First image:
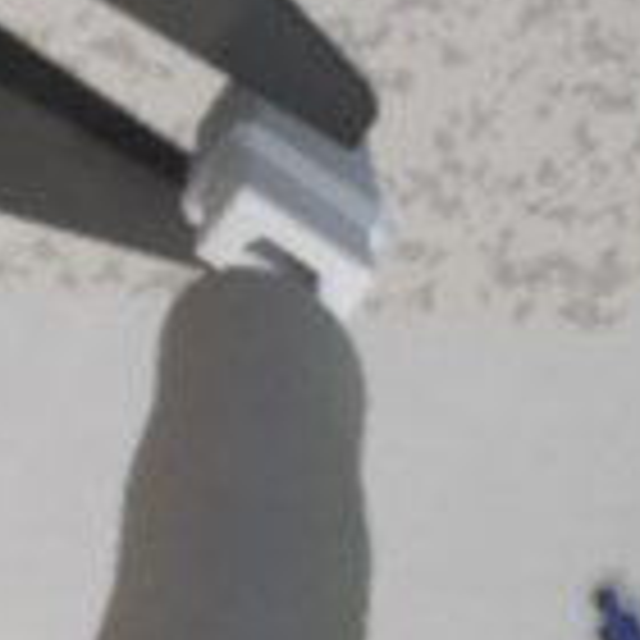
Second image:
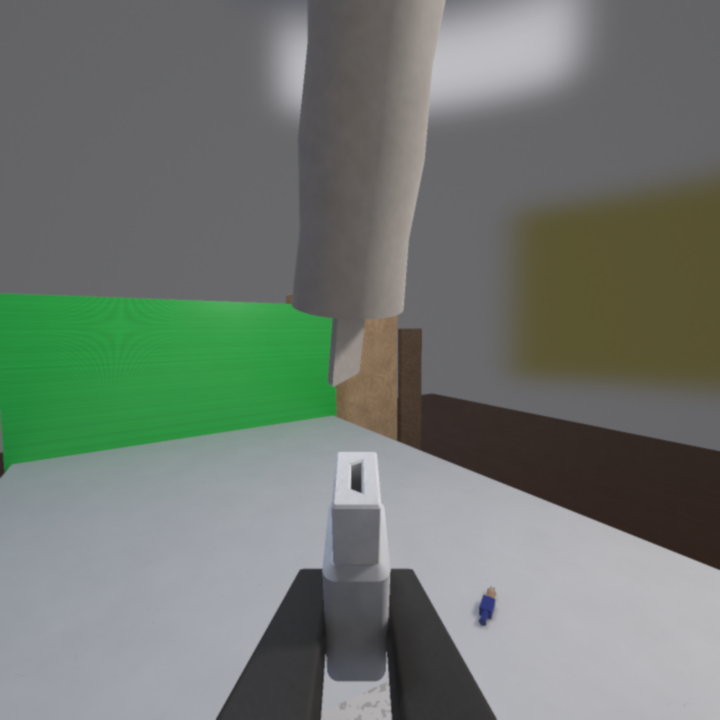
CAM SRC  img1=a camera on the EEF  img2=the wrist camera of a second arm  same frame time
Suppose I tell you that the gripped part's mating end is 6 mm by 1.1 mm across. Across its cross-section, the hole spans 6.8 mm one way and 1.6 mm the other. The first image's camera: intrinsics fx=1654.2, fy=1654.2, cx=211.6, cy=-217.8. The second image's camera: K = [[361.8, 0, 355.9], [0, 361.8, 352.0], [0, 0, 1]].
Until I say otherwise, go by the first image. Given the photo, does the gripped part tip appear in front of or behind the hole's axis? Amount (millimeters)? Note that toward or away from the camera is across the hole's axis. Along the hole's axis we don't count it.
in front, 3 mm
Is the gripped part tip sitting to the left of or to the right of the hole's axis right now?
left
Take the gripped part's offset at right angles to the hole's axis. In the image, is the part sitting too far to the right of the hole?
No
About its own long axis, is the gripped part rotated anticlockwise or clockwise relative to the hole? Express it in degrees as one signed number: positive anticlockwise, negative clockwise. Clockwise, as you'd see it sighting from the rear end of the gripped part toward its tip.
-31
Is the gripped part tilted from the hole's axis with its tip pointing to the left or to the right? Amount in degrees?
right, 2°
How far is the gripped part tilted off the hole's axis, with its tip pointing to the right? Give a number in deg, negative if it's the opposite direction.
2
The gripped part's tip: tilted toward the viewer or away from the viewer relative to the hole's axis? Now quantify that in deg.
toward, 5°
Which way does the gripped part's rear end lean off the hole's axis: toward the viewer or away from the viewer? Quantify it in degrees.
away, 5°
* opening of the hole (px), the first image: (286, 263)
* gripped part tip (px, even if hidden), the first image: (268, 308)
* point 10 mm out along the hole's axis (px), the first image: (287, 314)
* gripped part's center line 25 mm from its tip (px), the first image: (246, 546)
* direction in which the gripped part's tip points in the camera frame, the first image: [0.08, -0.15, 0.99]
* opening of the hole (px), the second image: (356, 475)
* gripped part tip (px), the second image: (342, 378)
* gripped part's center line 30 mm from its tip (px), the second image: (369, 85)
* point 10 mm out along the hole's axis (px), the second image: (356, 413)
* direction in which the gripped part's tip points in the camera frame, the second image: [-0.10, 0.94, 0.32]
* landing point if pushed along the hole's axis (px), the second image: (344, 488)
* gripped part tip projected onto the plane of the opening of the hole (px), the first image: (269, 224)
